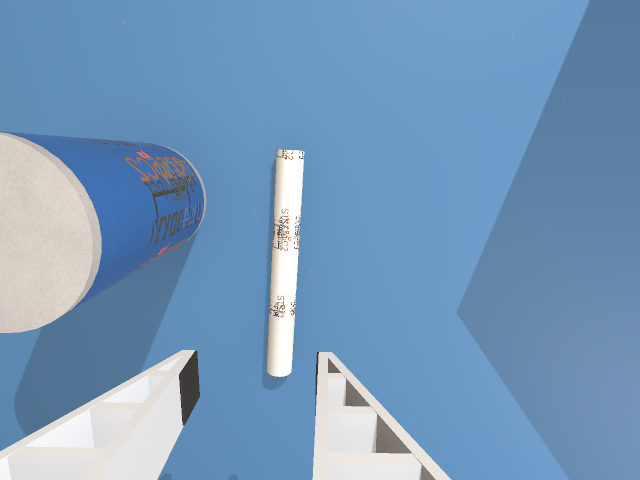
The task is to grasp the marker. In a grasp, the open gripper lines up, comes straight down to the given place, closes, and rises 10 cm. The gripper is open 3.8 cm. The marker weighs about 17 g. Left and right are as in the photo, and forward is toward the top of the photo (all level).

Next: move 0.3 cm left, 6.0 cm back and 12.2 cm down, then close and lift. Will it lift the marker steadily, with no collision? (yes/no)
yes

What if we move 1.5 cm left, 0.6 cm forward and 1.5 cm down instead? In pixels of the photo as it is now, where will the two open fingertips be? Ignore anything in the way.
(170, 336) and (276, 337)

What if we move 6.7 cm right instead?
(408, 375) and (528, 377)

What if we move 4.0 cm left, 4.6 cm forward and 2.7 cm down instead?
(104, 218) and (207, 219)
